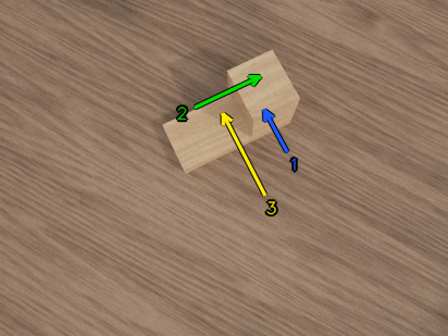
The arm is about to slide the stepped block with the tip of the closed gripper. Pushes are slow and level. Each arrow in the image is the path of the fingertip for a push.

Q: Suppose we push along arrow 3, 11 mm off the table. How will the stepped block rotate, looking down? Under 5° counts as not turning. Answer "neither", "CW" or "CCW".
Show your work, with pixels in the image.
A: The push goes from (264, 194) to (223, 114).
In the image, it goes mostly up.
The center of mass is at (245, 108). Projected to the push's height, it's at (245, 113).
The push's line passes left of the center of mass.
Pushing up, left of the center of mass, turns it clockwise.
Answer: CW
